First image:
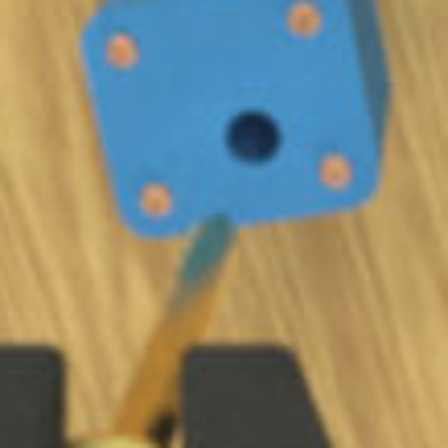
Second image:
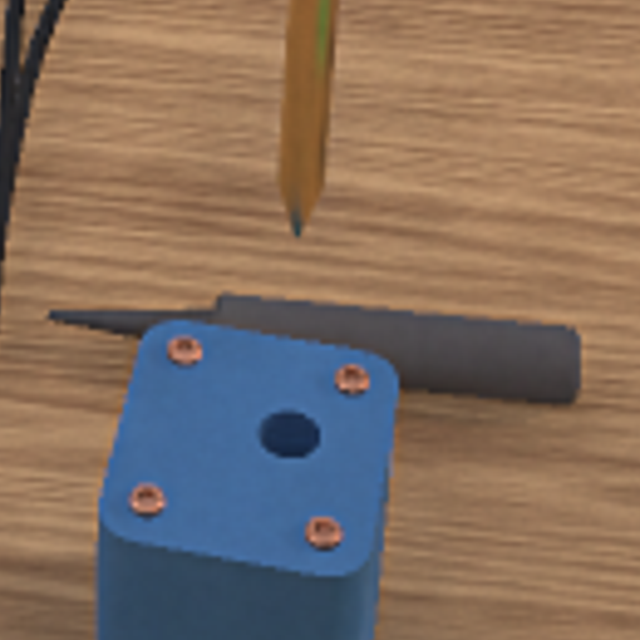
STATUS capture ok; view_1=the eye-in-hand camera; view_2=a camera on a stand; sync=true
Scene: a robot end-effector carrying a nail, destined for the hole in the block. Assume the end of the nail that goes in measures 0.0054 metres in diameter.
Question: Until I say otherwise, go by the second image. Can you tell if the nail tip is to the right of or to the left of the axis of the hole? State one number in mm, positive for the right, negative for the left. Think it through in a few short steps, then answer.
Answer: Tip at (297, 235), hole at (289, 434)
Gap along the axis ≈ 31.3 mm
Pushed straight in, it lands at (283, 431)
Its miss has a component of 6.0 px to the left
Scale that way ≈ 8.65 px/mm
Offset = 6.0 / 8.65 = 0.7 mm
So: -0.7

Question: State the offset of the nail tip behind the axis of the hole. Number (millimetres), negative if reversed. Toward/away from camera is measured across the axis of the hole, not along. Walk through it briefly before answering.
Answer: The second image: tip at (297, 235), hole at (289, 434)
The first image: tip at (223, 215), hole at (253, 137)
Let g be the gap along the axis, d the offset away from the second image's camera, and s the offset to the right in the second image
s ≈ -0.7 mm
In the second image it looks 21.5 mm out along the axis: 0.68 g + 0.74 d = 21.5
In the first image it looks 9.1 mm out along the axis: 0.32 g - 0.57 d + 0.76 s = 9.1
Solving: g = 31.0 mm, d = 0.5 mm
So: 0.5

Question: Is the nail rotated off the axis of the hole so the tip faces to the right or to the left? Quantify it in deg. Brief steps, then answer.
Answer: Tip at (297, 235)
30 mm back along its center line: (311, 28)
If it were straight, that would be at (311, 28)
The difference has a component of 0.1 px to the left
At about 9.51 px/mm, that's 0.1 / 9.51 = 0.0 mm
Its rear end leans asin(0.0 / 30) = 0° that way
So: 0°

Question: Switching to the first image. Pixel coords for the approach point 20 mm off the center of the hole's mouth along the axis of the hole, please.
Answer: (234, 189)

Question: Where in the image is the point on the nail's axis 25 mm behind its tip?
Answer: (190, 303)

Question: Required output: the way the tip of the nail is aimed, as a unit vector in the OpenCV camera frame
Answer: [0.16, -0.25, 0.96]

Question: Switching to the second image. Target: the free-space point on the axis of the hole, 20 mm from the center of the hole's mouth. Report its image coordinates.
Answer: (298, 311)

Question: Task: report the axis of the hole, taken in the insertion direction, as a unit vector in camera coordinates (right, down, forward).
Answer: [0.00, 0.84, 0.54]

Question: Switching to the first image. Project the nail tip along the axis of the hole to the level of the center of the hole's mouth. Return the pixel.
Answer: (255, 131)
